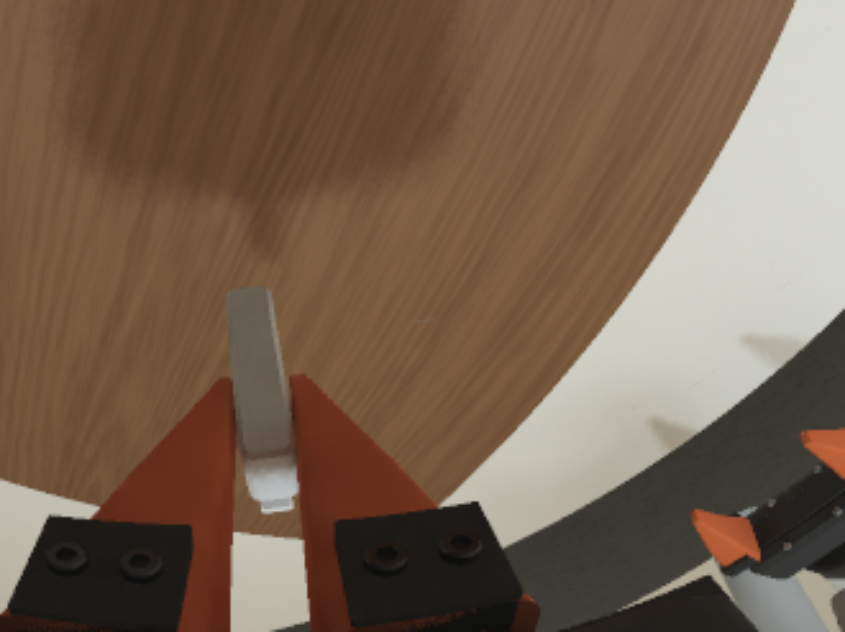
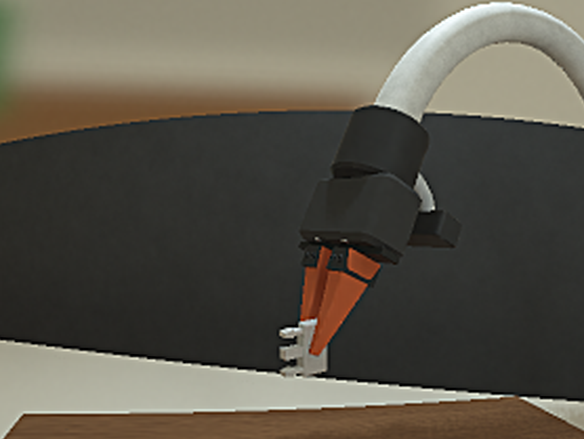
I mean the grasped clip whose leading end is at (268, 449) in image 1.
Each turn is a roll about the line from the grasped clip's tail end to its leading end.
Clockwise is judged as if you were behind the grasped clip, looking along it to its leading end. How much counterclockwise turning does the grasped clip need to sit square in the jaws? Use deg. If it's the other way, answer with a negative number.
-4.7
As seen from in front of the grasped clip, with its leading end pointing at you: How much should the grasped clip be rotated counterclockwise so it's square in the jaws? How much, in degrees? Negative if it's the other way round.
4.7
